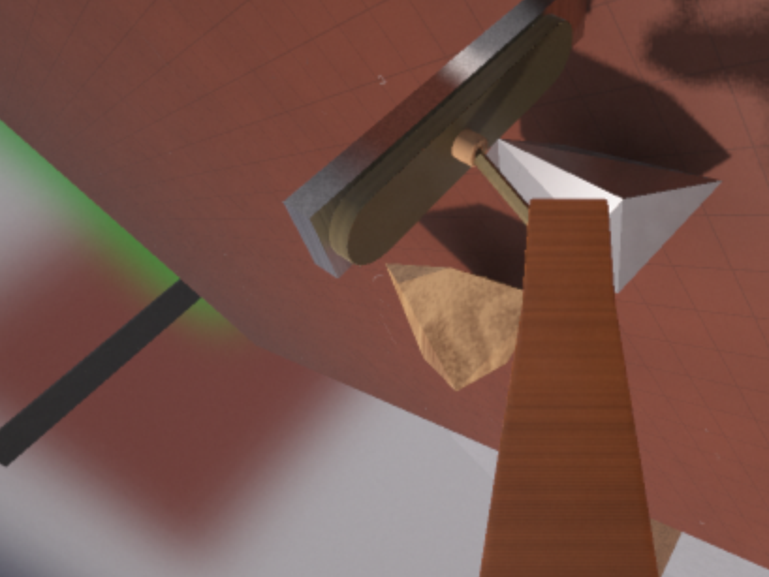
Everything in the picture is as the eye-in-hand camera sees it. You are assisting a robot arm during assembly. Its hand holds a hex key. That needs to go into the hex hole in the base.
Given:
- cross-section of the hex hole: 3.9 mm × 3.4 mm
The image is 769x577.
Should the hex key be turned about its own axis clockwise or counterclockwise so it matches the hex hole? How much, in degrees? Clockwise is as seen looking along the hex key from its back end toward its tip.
Unclear from this view: somewhere between 9° clockwise and 50° counterclockwise. A closer look or another angle would help.

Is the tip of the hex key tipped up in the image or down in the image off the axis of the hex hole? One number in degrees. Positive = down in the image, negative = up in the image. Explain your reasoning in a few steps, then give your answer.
Tip at x=478, y=157
10 mm back along its center line: x=505, y=189
If it were straight, that would be at x=514, y=177
The difference has a component of 14.9 px down in the image
At about 4.4 px/mm, that's 14.9 / 4.4 = 3.4 mm
Its back end leans asin(3.4 / 10) = 20° that way, so its tip points up in the image
Answer: -20

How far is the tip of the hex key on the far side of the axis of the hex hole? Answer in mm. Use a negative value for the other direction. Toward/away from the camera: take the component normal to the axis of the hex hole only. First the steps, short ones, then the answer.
Tip at x=478, y=157, hex hole at x=479, y=152
Gap along the axis ≈ 0.6 mm
Pushed straight in, it lands at x=476, y=156
Its miss has a component of 0.9 px towards the camera
Scale that way ≈ 1.88 px/mm
Offset = 0.9 / 1.88 = 0.5 mm
Answer: -0.5

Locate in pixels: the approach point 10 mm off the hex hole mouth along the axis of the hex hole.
x=515, y=172

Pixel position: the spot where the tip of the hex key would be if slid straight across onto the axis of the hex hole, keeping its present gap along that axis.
x=481, y=154
